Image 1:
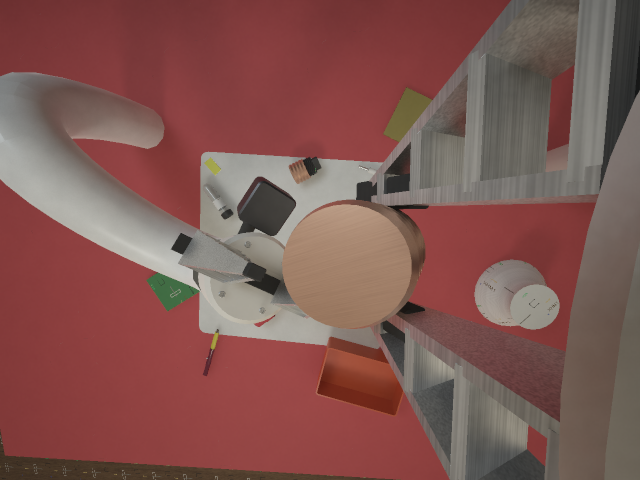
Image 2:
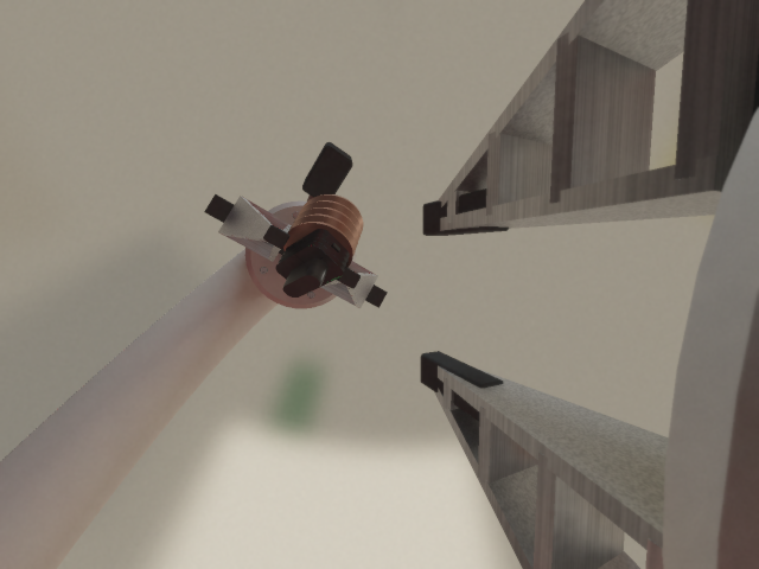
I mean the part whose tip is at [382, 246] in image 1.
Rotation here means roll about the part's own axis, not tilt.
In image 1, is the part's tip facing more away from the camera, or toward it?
Away
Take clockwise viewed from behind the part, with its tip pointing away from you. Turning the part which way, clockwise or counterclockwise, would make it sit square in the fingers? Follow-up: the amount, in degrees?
Clockwise, 19°
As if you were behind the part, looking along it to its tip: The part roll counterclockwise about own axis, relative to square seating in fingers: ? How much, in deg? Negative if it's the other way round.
19
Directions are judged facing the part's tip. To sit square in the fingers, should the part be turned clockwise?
No
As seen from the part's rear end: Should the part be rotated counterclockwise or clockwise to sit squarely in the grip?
Clockwise
